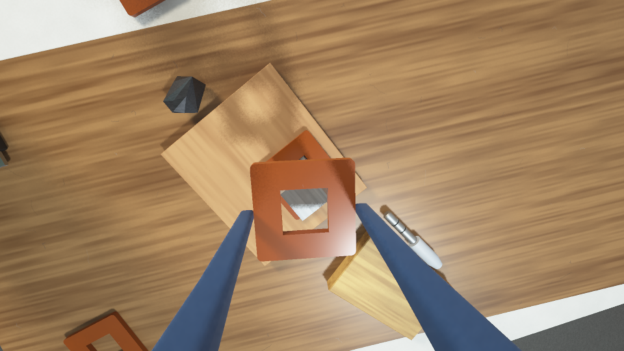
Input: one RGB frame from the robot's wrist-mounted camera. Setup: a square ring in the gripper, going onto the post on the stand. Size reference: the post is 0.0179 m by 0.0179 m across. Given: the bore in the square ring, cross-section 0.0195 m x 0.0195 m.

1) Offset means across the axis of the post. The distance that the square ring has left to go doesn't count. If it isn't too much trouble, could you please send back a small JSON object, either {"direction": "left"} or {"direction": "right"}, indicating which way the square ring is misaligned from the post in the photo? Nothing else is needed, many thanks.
{"direction": "left"}
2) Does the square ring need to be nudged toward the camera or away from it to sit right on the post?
Away from it
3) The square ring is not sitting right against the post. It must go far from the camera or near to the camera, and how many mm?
Far from the camera, by 2.2 mm.
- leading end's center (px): (304, 208)
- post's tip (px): (305, 196)
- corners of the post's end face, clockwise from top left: (280, 194), (308, 172), (330, 199), (302, 220)
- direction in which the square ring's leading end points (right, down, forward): [-0.07, -0.23, 0.97]
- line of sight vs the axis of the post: 17°
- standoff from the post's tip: 23.4 mm
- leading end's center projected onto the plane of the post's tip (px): (302, 193)
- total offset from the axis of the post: 2.5 mm
